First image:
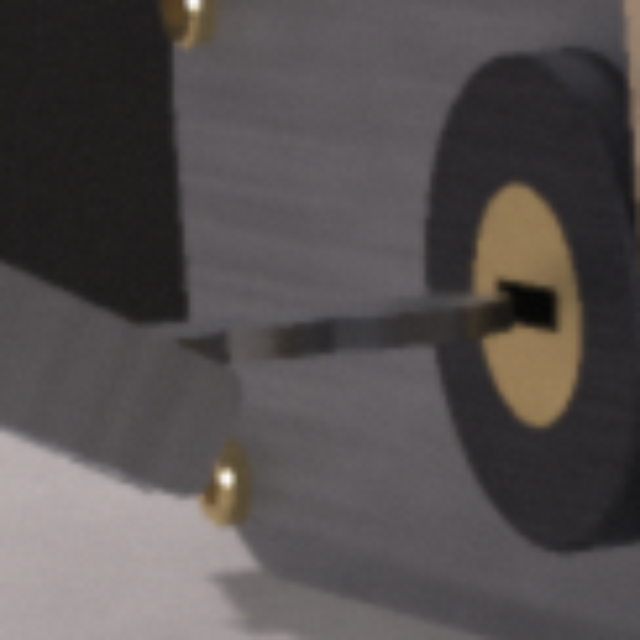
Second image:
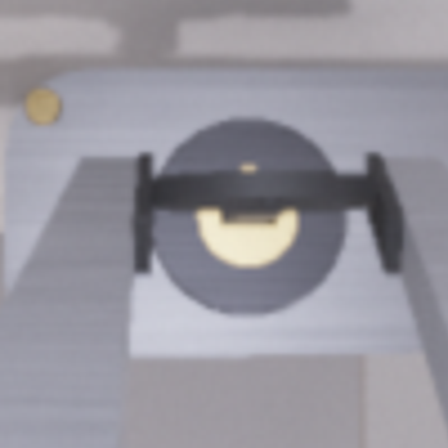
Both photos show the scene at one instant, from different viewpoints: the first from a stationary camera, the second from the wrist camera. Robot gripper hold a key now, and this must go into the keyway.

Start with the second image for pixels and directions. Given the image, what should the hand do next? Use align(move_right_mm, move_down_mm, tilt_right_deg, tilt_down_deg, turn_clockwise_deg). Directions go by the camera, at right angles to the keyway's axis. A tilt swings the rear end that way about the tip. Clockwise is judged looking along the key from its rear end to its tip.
align(0.0, 0.2, 0, 0, 0)
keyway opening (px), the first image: (527,305)
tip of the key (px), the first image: (505,311)
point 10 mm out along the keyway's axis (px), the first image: (363,323)
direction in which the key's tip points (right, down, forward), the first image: [0.88, -0.15, 0.45]
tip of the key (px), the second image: (249,214)
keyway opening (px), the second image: (248,216)
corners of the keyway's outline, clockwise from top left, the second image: (219,207), (277,207), (277,225), (219,225)
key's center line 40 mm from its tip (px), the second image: (267,190)
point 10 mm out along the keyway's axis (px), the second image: (252,211)
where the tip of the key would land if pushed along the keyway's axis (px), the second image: (248,215)
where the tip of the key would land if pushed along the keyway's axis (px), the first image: (527,308)
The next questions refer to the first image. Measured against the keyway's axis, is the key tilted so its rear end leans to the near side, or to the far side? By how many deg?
0.0°
